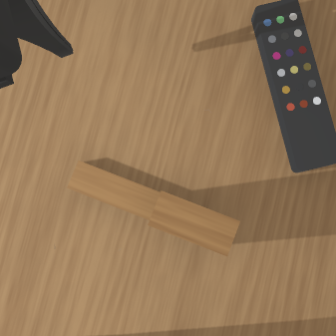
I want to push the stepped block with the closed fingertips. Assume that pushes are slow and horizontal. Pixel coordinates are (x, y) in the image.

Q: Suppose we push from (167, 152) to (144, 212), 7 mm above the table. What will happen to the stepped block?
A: It slides, and turns counterclockwise by about 25° (seen from above).
